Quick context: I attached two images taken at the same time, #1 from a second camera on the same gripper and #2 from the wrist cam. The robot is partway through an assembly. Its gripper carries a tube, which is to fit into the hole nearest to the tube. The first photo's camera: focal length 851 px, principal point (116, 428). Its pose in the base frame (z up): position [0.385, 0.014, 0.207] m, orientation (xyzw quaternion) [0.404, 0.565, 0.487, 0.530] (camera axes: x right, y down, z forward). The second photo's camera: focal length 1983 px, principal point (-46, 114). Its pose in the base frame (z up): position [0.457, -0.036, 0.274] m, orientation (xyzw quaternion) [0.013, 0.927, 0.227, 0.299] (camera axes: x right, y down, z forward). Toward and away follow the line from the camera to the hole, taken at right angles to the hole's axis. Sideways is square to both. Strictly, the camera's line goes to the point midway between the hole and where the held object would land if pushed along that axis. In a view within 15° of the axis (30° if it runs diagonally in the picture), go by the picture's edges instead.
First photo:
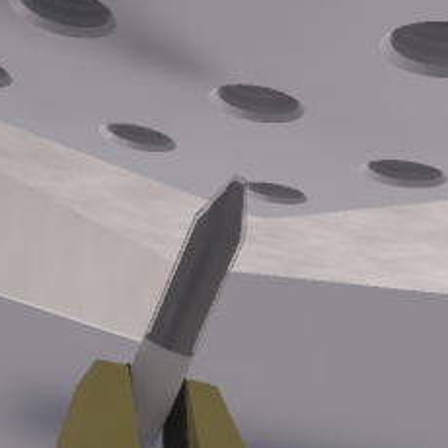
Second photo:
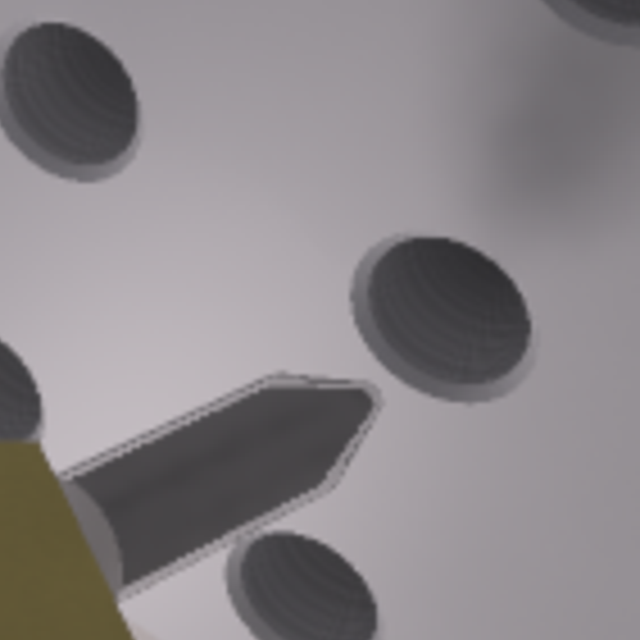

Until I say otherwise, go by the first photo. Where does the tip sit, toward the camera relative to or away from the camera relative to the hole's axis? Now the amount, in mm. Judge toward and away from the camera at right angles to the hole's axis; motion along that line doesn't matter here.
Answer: Away, 1 mm
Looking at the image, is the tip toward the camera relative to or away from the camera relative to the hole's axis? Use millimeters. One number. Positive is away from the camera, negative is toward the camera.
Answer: +1
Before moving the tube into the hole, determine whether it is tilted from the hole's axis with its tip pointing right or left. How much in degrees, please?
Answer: Right, 12°
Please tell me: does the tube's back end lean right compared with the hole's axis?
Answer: No
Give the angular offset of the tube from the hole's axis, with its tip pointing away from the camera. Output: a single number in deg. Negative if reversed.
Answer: -15
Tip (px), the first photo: (241, 177)
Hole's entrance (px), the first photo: (256, 104)
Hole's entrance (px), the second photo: (442, 318)
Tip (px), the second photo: (370, 397)
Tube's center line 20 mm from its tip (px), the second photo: (154, 504)
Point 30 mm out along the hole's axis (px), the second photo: (253, 576)
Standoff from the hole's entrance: 10 mm
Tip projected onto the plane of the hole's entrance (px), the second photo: (428, 319)
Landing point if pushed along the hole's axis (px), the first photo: (256, 107)
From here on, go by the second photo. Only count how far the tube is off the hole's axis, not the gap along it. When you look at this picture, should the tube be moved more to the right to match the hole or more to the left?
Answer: right
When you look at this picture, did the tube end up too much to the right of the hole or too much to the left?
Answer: left
